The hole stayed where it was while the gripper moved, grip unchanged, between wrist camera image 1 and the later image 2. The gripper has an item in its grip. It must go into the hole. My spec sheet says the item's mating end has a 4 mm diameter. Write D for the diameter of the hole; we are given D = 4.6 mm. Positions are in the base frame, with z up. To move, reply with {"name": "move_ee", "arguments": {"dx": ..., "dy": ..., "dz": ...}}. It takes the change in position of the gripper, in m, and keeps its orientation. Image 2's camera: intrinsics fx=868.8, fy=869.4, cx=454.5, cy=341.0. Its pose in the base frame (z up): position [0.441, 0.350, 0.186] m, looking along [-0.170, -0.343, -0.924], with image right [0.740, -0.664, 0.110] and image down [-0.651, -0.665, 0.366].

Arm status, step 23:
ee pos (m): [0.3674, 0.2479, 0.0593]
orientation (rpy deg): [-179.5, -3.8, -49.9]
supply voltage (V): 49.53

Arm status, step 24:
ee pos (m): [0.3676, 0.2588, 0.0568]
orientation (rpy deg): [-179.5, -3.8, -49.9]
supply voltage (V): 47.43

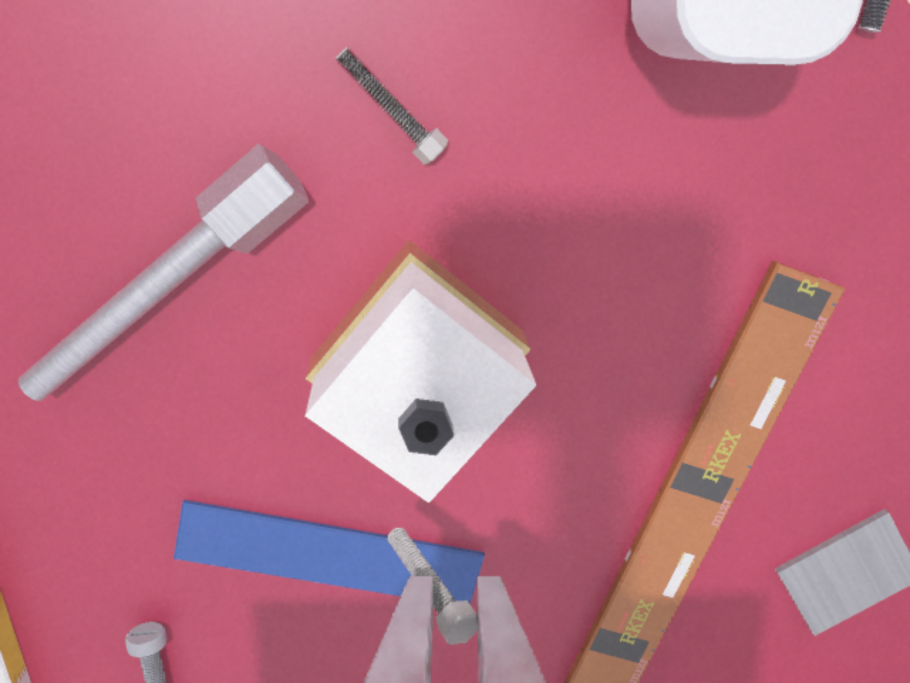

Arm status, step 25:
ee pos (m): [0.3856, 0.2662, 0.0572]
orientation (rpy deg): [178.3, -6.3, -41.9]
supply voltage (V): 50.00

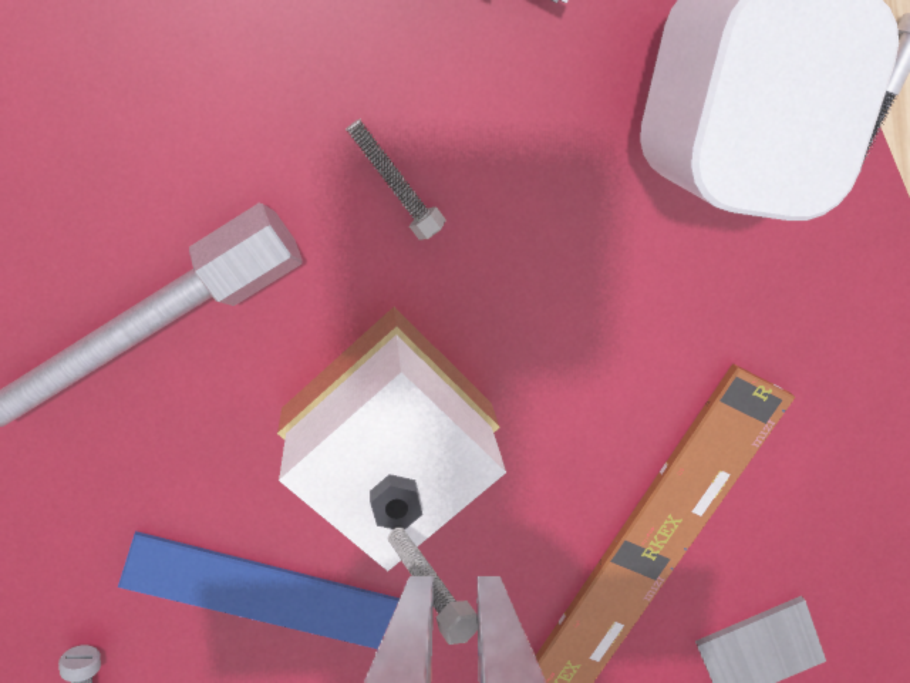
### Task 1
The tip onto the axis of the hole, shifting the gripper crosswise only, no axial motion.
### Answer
{"name": "move_ee", "arguments": {"dx": 0.0035, "dy": 0.0035, "dz": 0.0000}}
